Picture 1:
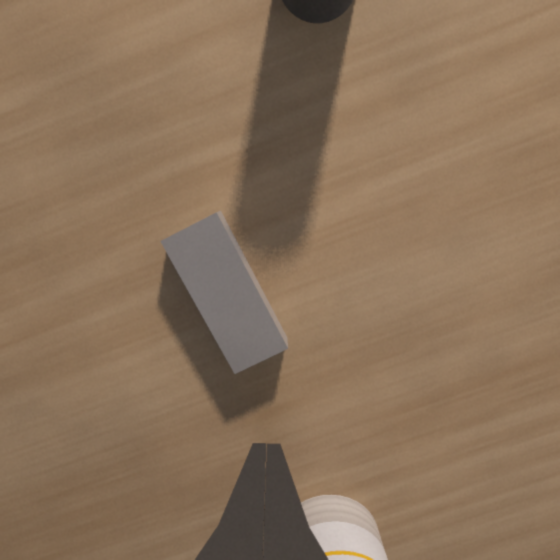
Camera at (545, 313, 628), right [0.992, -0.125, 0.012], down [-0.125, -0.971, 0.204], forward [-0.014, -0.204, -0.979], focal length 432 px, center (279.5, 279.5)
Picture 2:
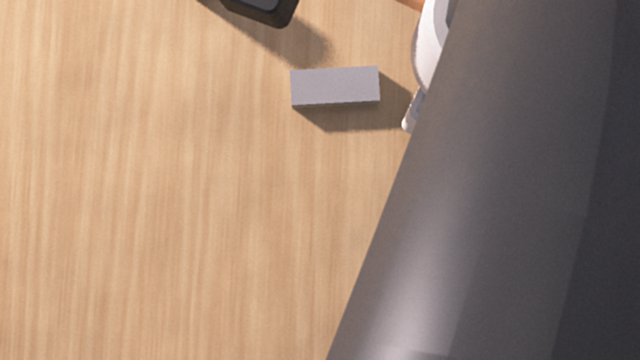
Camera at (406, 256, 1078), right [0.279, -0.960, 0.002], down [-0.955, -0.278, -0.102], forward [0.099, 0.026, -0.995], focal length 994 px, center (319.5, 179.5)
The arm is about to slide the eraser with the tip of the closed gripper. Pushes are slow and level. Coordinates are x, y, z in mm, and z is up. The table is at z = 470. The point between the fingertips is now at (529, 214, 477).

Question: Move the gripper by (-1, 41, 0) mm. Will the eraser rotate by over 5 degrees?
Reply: No

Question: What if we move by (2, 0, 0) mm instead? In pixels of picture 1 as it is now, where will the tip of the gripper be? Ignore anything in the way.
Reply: (270, 451)
